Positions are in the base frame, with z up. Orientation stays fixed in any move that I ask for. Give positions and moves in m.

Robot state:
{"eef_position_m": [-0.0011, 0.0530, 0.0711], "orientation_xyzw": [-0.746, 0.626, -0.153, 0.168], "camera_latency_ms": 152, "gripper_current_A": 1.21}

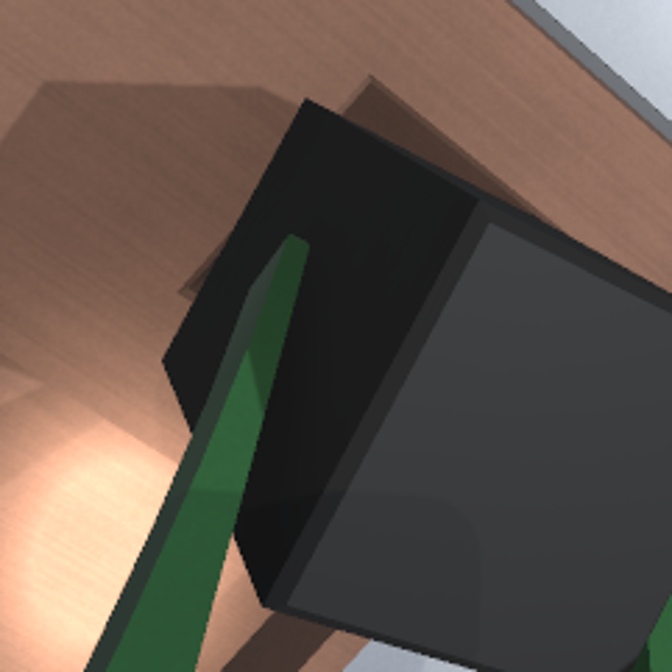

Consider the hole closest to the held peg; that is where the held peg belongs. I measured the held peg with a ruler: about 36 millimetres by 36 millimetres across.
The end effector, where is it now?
[-0.0011, 0.0530, 0.0711]
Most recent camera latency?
152 ms
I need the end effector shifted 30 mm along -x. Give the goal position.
[-0.0311, 0.0530, 0.0711]
